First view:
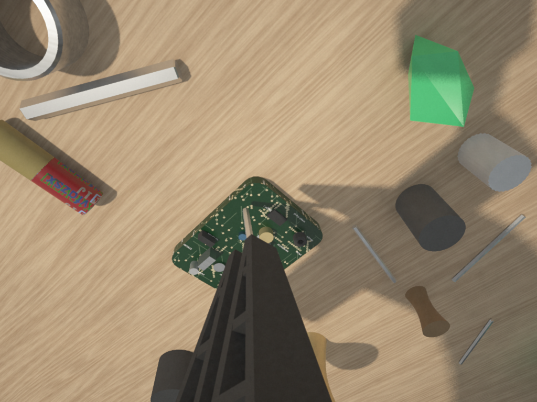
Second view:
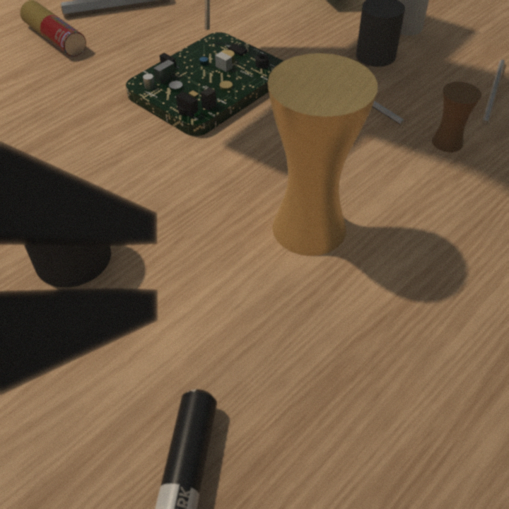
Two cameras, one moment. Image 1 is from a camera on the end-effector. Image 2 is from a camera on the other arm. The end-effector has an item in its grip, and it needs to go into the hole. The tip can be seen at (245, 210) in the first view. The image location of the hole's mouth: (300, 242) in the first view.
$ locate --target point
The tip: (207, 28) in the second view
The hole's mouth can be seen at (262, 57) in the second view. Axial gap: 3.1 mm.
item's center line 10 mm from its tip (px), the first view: (247, 221)
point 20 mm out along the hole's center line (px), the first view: (306, 269)
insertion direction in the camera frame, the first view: [-0.07, -0.55, 0.83]
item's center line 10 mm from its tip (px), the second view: (207, 11)
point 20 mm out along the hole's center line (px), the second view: (262, 21)
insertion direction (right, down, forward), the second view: [0.01, 0.65, 0.76]
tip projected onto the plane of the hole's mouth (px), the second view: (207, 34)
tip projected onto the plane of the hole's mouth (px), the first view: (245, 206)
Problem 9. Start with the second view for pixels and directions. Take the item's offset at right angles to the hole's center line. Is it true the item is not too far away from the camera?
No
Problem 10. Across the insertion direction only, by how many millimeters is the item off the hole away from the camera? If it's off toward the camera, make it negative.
+25 mm
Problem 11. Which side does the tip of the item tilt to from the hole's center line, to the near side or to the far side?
near side
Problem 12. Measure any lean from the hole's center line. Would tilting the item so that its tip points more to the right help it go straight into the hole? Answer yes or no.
yes
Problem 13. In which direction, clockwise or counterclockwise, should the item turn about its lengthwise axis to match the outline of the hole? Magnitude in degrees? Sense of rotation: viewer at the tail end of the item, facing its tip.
Can't tell exactly from this view: somewhere between 49° clockwise and 4° counterclockwise. A closer look or another angle would help.
